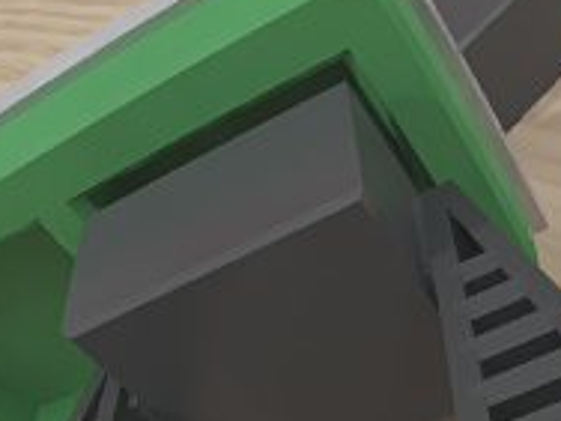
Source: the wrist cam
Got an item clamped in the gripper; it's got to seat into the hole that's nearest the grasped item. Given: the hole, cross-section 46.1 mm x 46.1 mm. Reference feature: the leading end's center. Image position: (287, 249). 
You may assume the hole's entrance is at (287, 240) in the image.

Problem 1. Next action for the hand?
It's lined up and straight, so slide it straight in.

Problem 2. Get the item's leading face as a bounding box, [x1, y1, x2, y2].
[93, 85, 467, 373]

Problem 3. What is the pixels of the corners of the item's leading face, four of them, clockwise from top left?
(93, 217), (342, 85), (467, 278), (246, 373)

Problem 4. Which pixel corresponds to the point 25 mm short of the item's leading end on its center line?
(294, 371)

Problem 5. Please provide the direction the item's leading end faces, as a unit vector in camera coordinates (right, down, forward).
[-0.06, -0.66, 0.75]

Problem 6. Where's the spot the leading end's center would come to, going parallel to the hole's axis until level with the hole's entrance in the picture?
(287, 240)
